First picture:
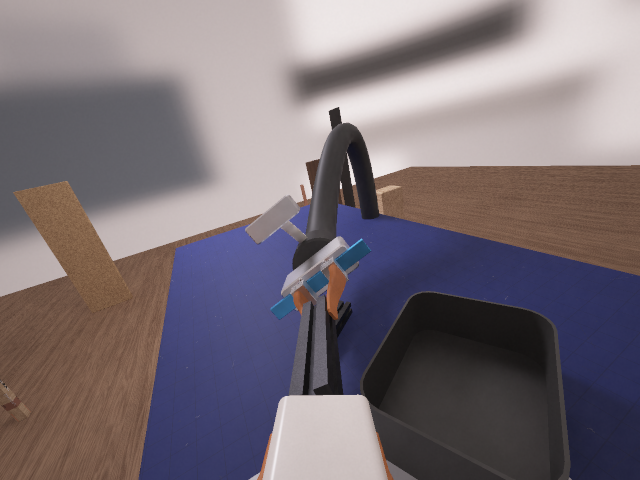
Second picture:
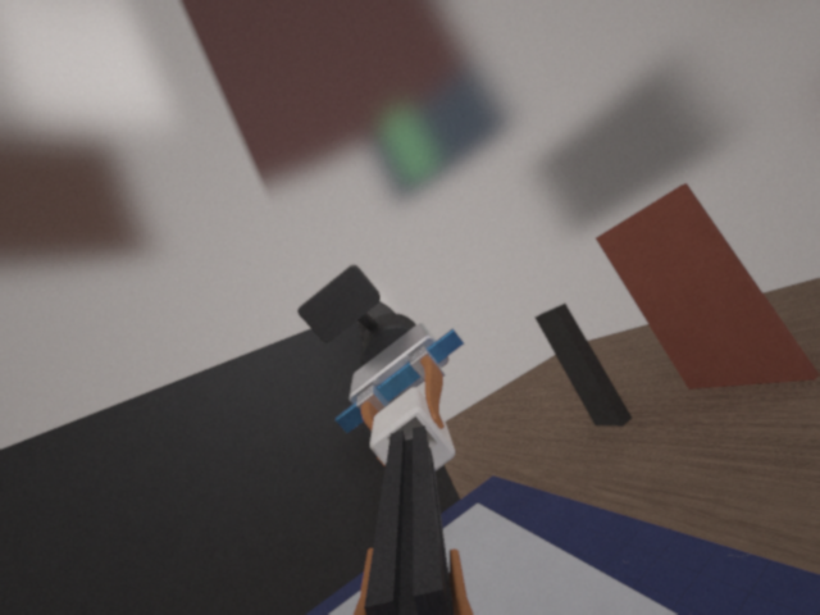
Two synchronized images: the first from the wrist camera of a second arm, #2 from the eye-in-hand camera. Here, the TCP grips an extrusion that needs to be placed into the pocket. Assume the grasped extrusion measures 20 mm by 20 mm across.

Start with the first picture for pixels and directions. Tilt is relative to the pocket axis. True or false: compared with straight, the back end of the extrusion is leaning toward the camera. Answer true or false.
true

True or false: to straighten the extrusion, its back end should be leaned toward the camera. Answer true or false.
false
